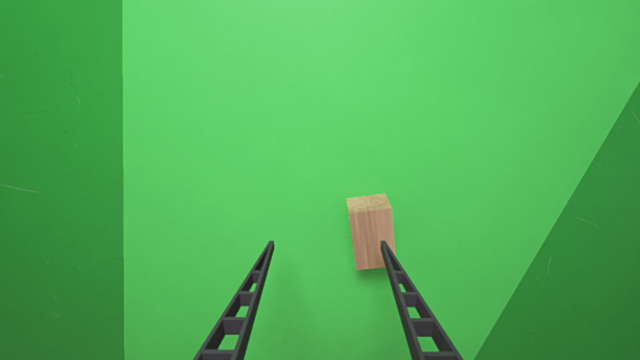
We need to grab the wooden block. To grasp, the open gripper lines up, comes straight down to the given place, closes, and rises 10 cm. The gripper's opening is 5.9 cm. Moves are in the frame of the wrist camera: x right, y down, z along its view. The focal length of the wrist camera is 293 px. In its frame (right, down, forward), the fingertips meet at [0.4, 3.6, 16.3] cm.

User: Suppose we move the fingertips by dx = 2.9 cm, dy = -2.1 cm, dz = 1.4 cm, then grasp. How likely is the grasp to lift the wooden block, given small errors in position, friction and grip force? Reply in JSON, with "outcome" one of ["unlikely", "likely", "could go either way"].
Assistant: {"outcome": "could go either way"}
